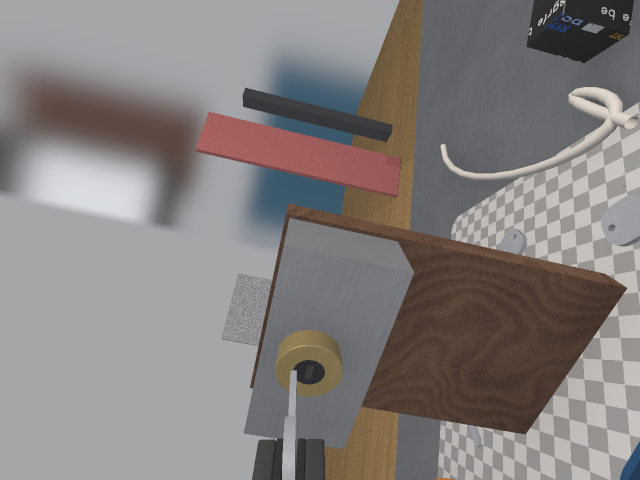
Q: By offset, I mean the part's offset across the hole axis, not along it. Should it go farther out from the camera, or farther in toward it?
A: Farther out from the camera, 1.6 mm.
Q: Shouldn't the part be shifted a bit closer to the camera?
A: No
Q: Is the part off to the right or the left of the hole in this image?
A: The left
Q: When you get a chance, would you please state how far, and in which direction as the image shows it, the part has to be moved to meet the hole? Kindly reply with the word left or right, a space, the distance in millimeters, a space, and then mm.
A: right 6.1 mm
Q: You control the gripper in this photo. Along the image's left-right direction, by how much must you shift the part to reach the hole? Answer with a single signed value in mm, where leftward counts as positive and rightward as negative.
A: -6.1 mm
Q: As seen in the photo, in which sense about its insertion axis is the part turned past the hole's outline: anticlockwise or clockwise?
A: anticlockwise
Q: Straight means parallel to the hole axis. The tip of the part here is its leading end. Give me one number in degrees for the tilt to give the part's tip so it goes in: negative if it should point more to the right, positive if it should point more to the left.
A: -2°
